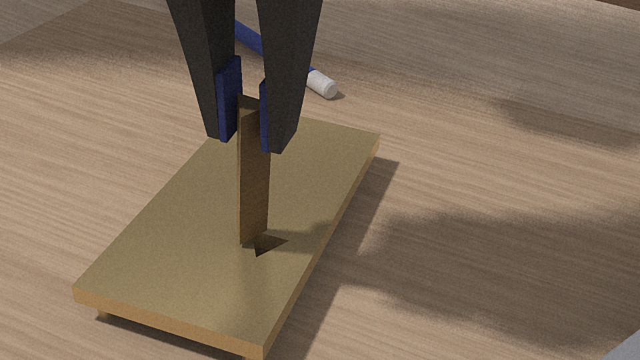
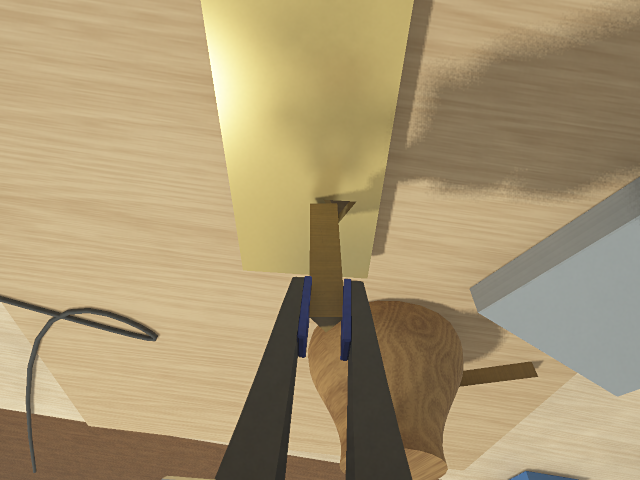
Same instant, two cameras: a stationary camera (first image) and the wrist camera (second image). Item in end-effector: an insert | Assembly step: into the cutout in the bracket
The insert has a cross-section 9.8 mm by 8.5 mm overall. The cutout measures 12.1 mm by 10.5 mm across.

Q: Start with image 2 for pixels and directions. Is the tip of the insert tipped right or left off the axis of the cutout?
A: left
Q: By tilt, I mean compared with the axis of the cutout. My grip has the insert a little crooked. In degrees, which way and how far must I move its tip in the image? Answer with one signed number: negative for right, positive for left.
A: -5°
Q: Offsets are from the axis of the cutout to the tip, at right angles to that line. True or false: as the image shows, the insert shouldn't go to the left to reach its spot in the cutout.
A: True
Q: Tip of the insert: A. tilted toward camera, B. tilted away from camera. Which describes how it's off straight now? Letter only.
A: A
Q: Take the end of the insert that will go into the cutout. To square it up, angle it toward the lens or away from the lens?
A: Away from the lens
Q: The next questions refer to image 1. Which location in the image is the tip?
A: (247, 231)
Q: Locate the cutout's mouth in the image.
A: (265, 242)
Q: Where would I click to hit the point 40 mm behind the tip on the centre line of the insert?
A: (249, 125)
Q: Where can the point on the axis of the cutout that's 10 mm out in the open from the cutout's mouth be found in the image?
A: (265, 215)
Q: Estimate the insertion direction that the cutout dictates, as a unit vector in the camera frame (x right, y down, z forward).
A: [-0.05, 0.81, 0.58]
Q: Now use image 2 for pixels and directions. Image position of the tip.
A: (323, 209)
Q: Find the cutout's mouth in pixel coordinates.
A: (339, 208)
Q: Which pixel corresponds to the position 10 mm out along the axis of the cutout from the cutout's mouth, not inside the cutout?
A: (338, 224)
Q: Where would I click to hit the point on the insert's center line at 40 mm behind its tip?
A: (326, 301)
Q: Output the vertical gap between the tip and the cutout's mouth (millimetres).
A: 1.8 mm
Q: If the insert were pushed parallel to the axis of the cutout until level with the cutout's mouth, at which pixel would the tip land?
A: (323, 206)
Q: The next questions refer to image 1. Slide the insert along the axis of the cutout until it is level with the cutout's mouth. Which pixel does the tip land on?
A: (247, 236)
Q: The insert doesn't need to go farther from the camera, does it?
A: No, it doesn't.
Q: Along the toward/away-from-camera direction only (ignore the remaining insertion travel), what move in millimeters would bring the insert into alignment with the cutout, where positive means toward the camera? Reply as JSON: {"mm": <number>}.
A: {"mm": 2.8}
